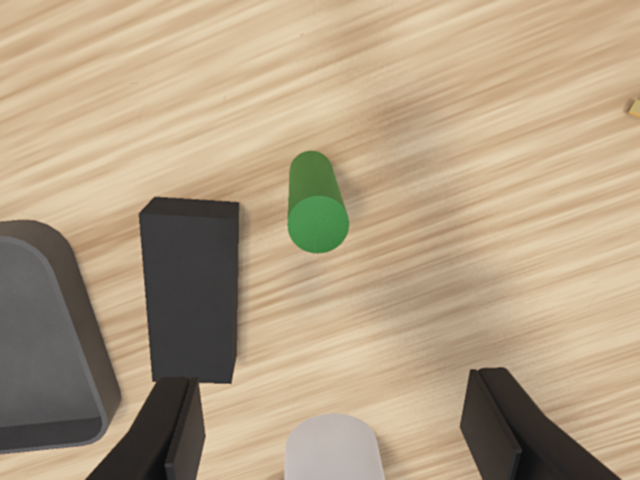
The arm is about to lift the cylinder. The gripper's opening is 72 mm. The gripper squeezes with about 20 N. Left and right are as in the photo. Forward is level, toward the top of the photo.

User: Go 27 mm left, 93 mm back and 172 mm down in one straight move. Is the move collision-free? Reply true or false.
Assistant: false
